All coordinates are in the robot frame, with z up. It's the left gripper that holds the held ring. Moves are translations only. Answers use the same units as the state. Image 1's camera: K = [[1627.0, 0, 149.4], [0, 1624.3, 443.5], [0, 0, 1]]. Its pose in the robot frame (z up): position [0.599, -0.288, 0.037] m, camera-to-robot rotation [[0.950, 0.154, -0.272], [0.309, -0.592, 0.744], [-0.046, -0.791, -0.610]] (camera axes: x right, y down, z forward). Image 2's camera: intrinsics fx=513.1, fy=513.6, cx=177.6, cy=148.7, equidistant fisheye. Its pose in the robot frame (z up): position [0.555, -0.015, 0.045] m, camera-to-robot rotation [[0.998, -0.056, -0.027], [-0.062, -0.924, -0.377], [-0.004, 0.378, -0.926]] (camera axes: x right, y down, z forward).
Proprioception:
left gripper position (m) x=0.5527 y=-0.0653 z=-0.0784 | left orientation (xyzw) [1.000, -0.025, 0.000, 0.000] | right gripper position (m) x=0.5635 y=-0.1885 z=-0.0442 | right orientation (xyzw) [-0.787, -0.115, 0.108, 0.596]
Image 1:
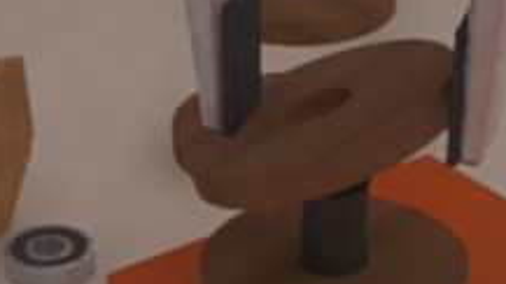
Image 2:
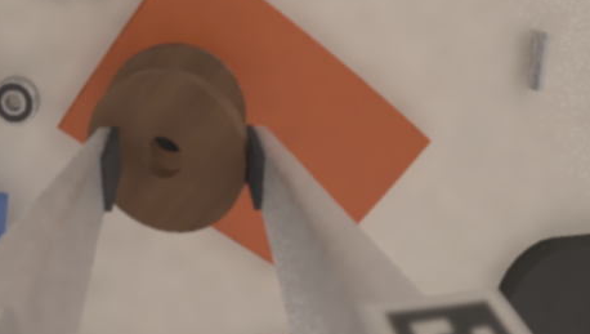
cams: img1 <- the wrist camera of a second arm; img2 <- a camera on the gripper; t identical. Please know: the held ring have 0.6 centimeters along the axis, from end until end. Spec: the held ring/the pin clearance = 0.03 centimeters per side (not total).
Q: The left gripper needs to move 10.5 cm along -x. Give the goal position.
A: x=0.4477 y=-0.0653 z=-0.0784
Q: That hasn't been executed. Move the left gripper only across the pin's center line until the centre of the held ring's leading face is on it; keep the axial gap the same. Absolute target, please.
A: x=0.5536 y=-0.0639 z=-0.0784
